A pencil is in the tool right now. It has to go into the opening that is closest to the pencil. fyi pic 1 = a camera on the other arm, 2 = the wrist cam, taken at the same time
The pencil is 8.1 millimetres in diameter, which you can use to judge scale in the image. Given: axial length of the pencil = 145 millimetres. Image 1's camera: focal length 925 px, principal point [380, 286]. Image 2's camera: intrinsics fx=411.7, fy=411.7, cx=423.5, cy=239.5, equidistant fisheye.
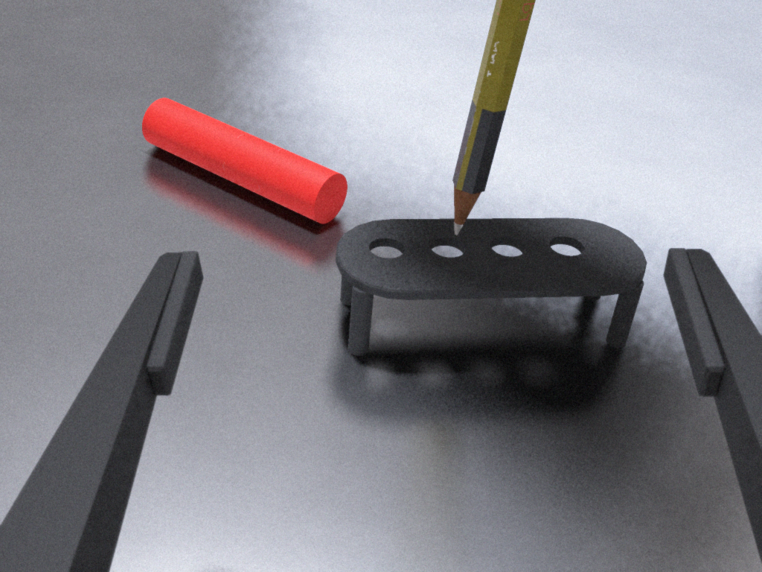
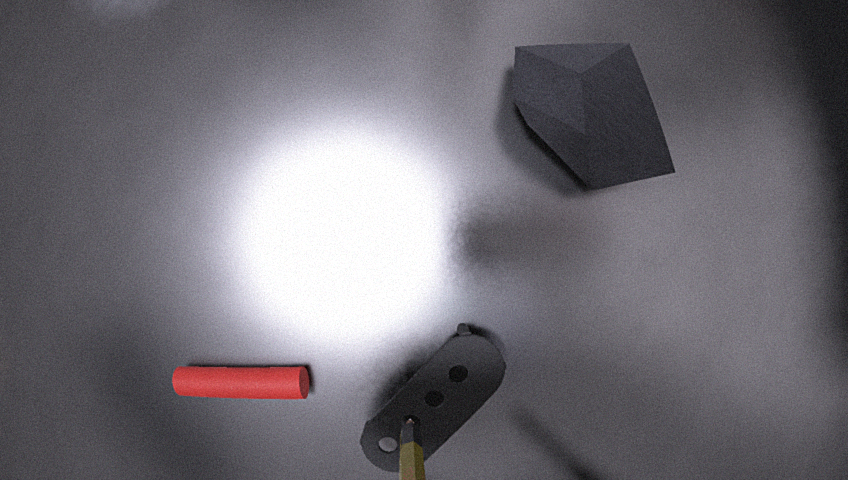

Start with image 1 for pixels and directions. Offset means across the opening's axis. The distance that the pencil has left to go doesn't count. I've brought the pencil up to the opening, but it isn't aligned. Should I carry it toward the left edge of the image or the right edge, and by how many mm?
The left edge, 1.5 mm
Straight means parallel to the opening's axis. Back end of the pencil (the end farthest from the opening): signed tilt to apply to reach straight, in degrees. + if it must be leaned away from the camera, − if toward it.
-4°
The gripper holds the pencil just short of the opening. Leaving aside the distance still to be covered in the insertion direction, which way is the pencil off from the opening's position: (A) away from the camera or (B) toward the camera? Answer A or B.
A
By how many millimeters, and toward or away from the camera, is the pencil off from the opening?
2.5 mm away from the camera.
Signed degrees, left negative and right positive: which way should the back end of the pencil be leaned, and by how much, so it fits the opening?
-5°
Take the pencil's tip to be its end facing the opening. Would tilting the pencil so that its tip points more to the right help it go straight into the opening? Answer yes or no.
yes
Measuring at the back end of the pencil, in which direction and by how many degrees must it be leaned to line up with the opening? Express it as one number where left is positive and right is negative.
+5°
